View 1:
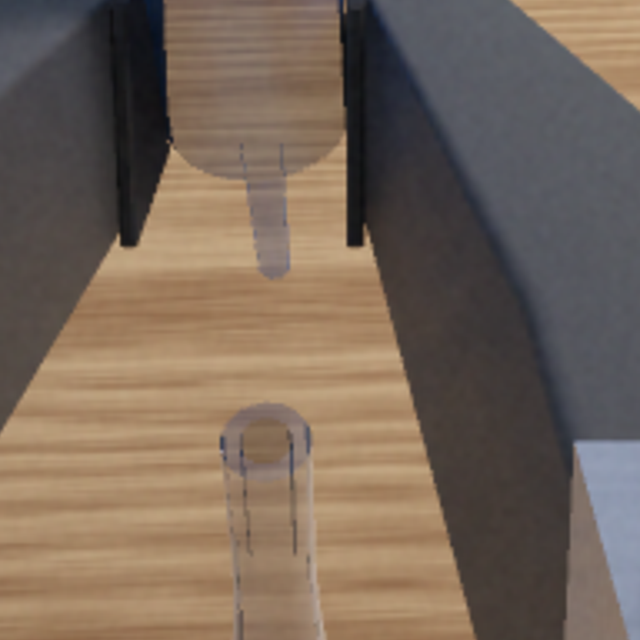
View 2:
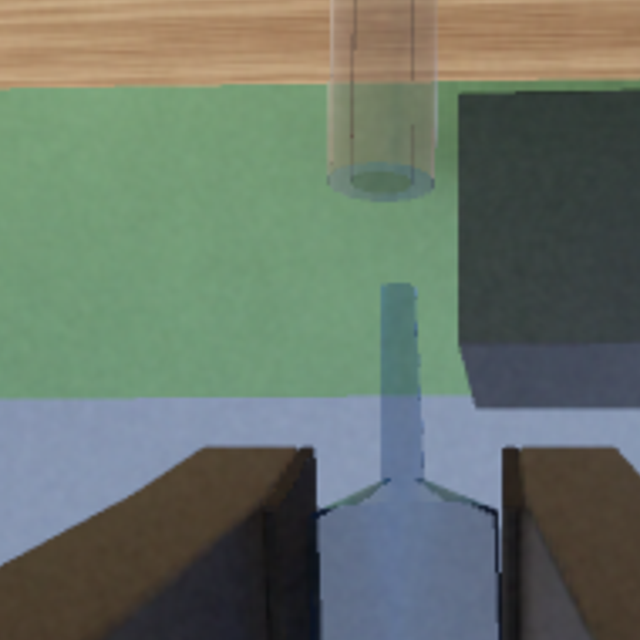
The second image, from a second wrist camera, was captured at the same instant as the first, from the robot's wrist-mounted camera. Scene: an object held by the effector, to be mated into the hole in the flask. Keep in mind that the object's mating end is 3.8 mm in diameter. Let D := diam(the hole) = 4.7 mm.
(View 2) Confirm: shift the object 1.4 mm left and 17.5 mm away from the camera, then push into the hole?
No. That move goes the wrong way. Swing the object's rear end 2.1° left, pivoting on its tip. Shift the object 1.4 mm left and 17.5 mm towards the camera. Then slide it straight in.
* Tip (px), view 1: [274, 266]
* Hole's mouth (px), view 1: [266, 440]
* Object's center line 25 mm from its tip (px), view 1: [253, 72]
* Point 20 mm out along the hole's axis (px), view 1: [256, 292]
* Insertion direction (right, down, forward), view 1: [0.00, 0.78, 0.62]
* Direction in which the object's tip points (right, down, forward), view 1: [0.04, 0.78, 0.62]
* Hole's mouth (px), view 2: [381, 182]
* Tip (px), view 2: [397, 288]
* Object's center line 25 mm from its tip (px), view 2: [405, 573]
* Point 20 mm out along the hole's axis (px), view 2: [378, 444]
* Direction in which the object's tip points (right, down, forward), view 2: [-0.04, -0.99, 0.14]
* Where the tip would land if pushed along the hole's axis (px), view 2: [397, 256]
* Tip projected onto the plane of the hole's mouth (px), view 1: [275, 286]
